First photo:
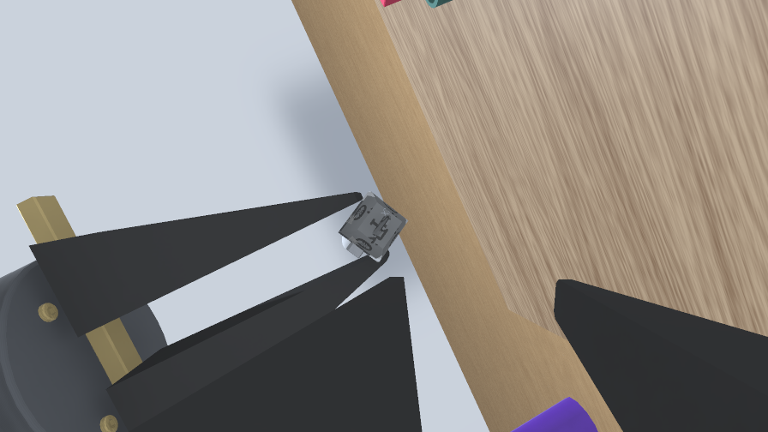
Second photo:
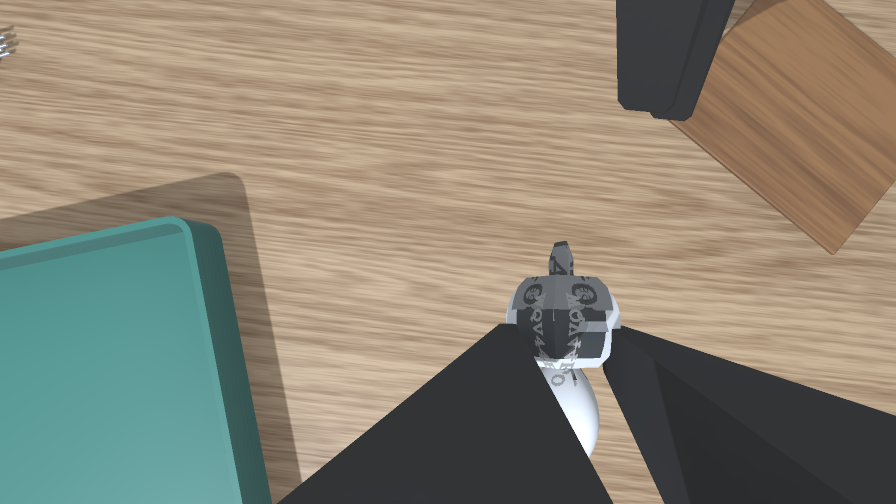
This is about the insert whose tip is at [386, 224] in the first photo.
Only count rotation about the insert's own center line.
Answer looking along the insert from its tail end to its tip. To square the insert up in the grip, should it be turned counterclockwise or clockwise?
Counterclockwise
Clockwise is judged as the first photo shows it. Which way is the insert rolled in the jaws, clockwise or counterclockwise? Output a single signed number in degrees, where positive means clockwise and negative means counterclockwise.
-27
